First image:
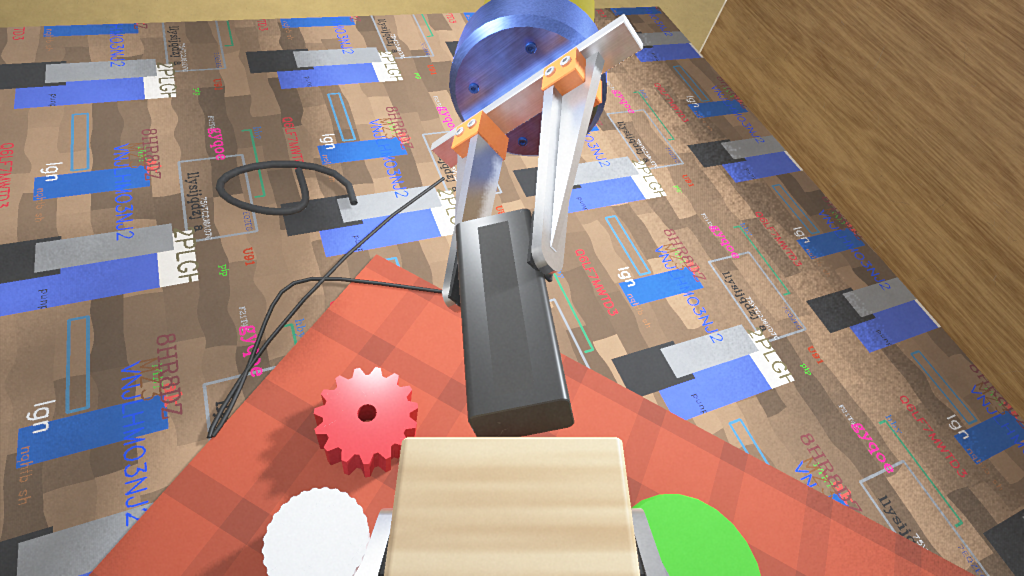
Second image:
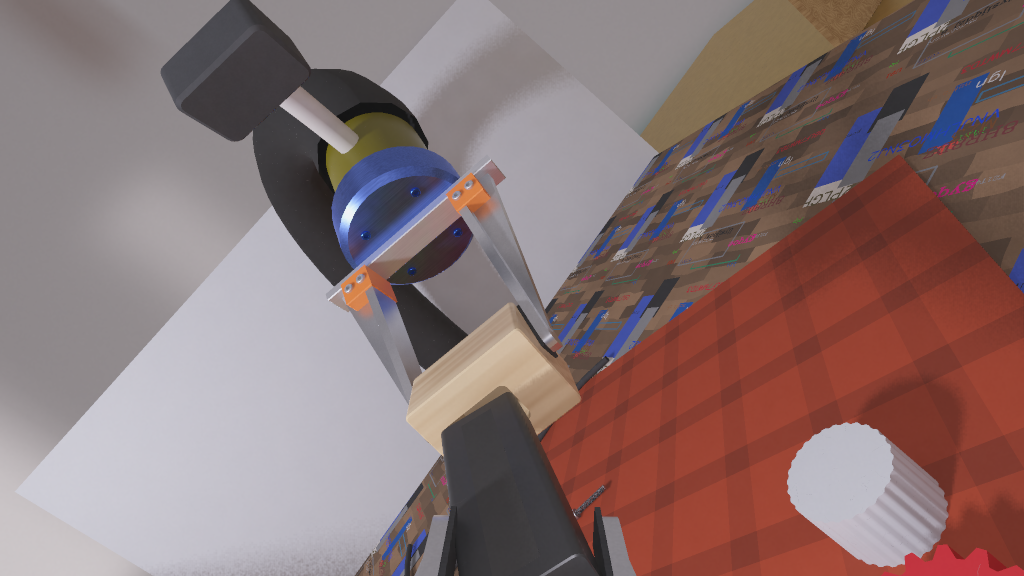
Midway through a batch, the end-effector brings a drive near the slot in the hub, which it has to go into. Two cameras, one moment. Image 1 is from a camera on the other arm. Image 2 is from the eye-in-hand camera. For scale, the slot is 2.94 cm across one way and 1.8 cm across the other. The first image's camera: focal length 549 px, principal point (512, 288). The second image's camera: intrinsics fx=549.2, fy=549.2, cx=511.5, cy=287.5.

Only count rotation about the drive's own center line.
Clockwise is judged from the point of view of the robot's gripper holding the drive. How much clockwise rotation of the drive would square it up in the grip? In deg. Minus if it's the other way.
28.8

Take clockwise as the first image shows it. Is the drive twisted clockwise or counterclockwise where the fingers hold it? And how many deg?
Clockwise, 28.8°

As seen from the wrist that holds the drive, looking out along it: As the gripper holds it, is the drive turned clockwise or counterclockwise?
Counterclockwise
